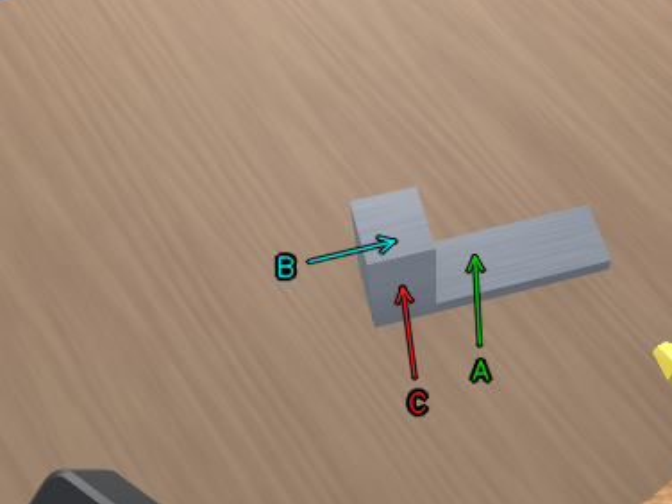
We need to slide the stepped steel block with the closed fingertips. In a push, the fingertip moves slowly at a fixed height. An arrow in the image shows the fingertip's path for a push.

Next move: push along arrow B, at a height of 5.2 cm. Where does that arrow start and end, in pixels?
From (308, 261) to (394, 241)

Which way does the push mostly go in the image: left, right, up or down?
right

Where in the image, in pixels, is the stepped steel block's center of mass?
(432, 258)

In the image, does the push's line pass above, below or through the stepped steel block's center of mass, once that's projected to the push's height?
Through it

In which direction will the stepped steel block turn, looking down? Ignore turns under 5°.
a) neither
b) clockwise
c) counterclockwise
a
